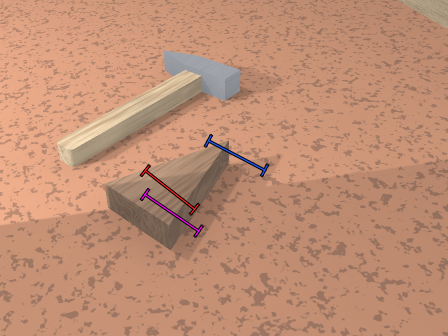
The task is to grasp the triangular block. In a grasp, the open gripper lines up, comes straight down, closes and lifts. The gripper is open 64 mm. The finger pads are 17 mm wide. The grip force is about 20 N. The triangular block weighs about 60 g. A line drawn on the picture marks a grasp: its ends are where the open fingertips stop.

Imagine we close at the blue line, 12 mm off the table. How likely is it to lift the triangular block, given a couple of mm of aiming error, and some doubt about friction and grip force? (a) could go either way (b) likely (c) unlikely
b
